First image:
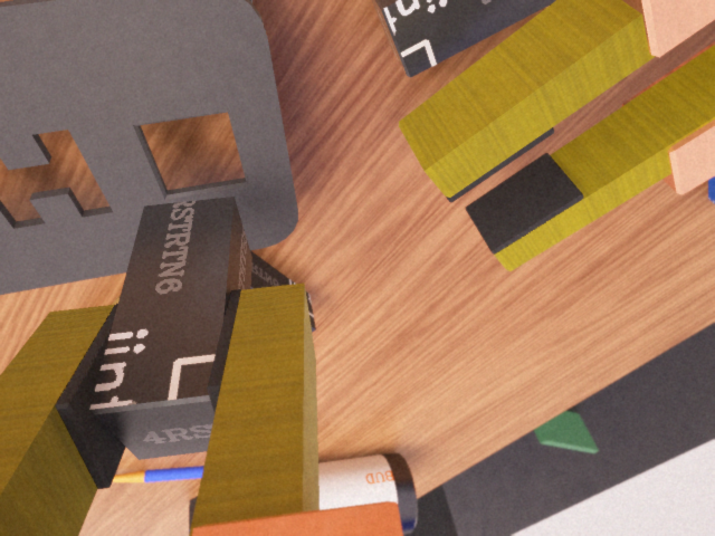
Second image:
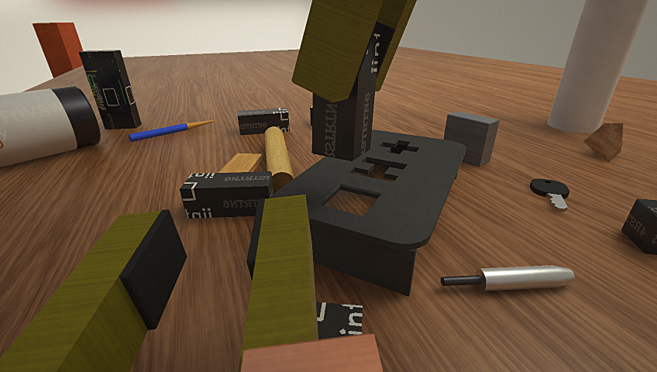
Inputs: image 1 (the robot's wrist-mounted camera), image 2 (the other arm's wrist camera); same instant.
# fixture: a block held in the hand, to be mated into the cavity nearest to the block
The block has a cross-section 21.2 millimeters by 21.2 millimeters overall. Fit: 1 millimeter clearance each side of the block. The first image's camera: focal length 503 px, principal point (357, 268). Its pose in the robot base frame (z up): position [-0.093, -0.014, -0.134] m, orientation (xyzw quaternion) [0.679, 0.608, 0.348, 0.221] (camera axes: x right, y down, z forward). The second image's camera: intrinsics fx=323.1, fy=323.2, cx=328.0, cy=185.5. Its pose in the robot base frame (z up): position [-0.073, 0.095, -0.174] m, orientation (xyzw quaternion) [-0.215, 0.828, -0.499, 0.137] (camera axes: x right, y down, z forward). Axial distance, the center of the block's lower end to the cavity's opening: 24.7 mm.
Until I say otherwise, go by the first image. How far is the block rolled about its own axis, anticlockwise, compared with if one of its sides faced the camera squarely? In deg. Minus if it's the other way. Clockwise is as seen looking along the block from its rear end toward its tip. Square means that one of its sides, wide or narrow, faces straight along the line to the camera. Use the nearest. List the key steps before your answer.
Across its tip, its midline runs from (162, 235) to (241, 227)
Square to the camera, that would run from (160, 225) to (241, 237)
So it's rolled about 21° anticlockwise
Answer: +21

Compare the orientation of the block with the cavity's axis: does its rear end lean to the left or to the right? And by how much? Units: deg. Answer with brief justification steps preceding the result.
Tip at (202, 231)
50 mm back along its center line: (175, 415)
If it were straight, that would be at (201, 411)
The difference has a component of 26.2 px to the left
At about 5.64 px/mm, that's 26.2 / 5.64 = 4.6 mm
Its rear end leans asin(4.6 / 50) = 5° that way, so its tip points to the right
Answer: left, 5°

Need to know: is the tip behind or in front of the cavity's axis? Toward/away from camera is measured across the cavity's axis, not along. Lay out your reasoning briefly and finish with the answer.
The first image: tip at (202, 231), cavity at (195, 157)
The second image: tip at (341, 152), cavity at (350, 198)
Let g be the gap along the axis, d the offset away from the first image's camera, and s the offset to the right in the first image
s ≈ 1.7 mm
In the first image it looks 18.2 mm out along the axis: 0.57 g + 0.82 d - 0.01 s = 18.2
In the second image it looks 22.4 mm out along the axis: 0.87 g + 0.32 d - 0.38 s = 22.4
Solving: g = 24.6 mm, d = 5.1 mm
Answer: behind

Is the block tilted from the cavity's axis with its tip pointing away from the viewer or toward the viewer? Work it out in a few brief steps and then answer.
Tip at (202, 231)
50 mm back along its center line: (175, 415)
If it were straight, that would be at (201, 411)
The difference has a component of 3.5 px away from the viewer
At about 2.63 px/mm, that's 3.5 / 2.63 = 1.3 mm
Its rear end leans asin(1.3 / 50) = 1° that way, so its tip points toward the viewer
Answer: toward
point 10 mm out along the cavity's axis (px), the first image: (195, 179)
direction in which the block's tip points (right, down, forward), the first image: [-0.11, -0.74, 0.67]
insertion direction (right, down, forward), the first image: [-0.20, -0.72, 0.66]
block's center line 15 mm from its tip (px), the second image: (343, 121)
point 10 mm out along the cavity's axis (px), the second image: (351, 181)
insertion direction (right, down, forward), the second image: [0.01, 0.89, 0.46]
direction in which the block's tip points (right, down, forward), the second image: [-0.03, 0.92, 0.39]
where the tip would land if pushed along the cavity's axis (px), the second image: (341, 196)
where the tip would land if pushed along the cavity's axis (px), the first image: (202, 173)
